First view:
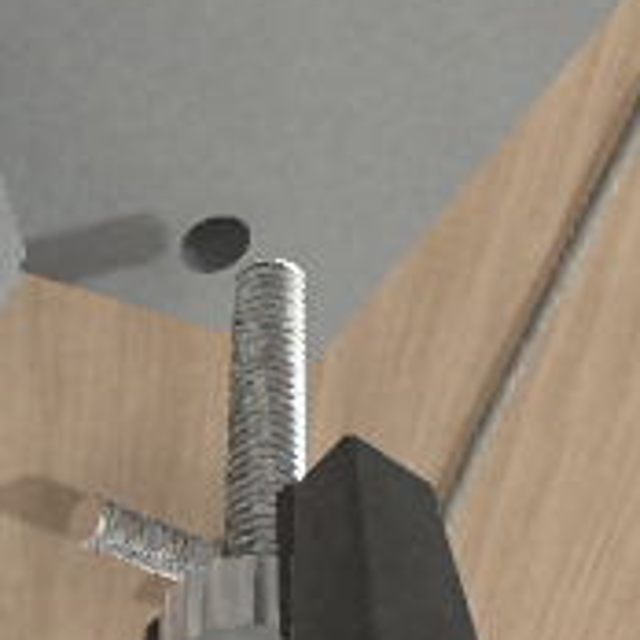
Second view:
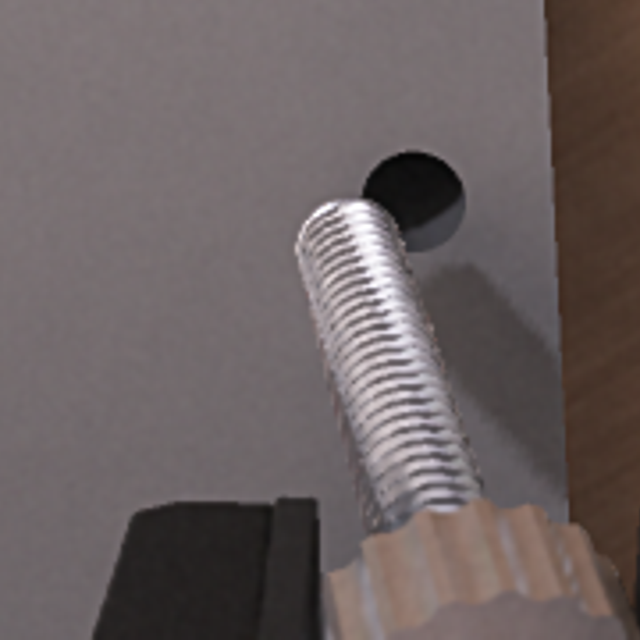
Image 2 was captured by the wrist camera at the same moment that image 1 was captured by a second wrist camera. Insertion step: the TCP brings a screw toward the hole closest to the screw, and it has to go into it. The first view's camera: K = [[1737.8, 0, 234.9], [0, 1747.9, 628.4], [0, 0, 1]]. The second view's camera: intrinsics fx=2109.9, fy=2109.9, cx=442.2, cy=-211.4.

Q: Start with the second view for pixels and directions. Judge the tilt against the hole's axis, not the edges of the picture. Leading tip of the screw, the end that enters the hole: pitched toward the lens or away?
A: Toward the lens

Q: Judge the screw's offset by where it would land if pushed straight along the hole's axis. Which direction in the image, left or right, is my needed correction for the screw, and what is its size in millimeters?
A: Right, 3 mm

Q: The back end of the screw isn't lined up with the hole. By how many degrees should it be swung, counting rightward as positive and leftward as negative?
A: -14°
